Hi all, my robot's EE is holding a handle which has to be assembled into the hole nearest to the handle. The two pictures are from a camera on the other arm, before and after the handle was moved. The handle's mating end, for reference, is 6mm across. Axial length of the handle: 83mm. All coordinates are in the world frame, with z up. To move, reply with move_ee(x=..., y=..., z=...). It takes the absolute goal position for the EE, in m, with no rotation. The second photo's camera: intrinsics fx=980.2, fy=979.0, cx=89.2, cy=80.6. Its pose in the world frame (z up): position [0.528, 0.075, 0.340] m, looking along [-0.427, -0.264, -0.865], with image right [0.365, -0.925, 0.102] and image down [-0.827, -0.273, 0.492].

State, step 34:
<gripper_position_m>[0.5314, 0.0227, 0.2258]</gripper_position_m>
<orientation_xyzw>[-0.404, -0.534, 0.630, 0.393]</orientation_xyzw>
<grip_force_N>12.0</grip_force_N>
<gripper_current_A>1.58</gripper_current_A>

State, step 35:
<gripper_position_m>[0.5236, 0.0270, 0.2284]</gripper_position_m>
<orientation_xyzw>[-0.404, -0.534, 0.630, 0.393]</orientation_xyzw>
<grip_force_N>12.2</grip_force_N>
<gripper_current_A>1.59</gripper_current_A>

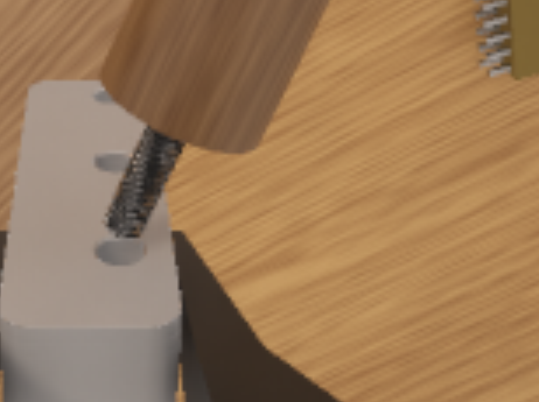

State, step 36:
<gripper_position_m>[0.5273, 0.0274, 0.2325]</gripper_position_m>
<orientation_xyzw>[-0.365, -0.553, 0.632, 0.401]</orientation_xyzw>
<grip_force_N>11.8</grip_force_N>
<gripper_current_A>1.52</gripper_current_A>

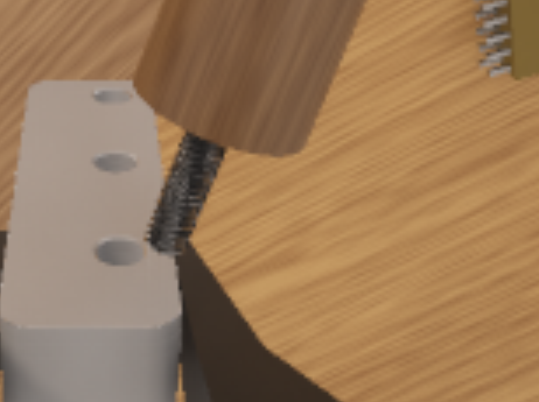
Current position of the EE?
[0.5273, 0.0274, 0.2325]
